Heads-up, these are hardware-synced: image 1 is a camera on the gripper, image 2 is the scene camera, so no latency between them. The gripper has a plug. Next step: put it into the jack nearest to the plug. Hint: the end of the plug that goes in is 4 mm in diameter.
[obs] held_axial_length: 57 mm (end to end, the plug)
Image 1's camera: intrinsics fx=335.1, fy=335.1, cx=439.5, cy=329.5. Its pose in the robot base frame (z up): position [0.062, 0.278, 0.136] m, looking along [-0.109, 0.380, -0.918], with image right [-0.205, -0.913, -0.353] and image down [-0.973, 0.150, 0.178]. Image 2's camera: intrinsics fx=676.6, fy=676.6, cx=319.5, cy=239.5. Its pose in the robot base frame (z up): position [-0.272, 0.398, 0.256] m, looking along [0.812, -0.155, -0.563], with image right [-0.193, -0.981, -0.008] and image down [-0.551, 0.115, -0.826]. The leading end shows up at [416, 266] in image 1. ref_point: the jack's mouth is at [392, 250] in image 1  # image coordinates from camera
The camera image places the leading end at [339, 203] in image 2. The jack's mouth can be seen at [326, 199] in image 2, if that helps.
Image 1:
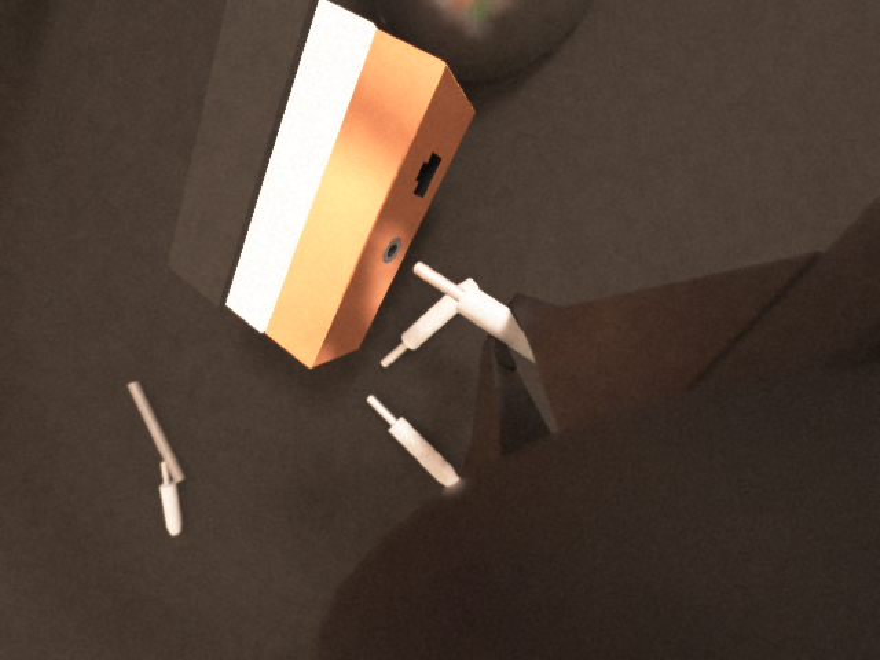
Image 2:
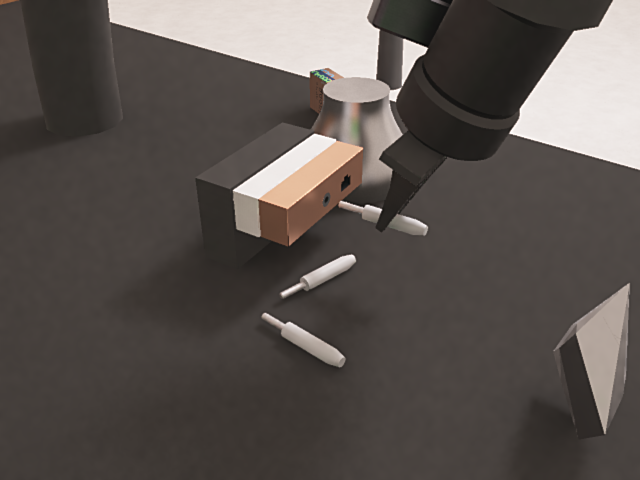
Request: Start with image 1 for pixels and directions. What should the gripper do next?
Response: It's lined up and straight, so guide it straight in.
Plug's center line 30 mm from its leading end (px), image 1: [498, 320]
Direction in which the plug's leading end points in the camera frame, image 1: [-0.81, -0.56, 0.20]
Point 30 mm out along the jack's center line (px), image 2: [369, 213]
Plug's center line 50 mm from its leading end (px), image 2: [414, 227]
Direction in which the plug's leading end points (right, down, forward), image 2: [-0.85, -0.29, 0.44]
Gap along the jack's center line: 9.4 mm
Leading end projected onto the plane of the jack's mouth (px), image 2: [326, 199]
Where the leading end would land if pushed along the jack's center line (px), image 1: [392, 250]

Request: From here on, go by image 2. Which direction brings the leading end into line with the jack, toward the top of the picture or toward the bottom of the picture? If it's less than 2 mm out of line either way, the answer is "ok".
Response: ok
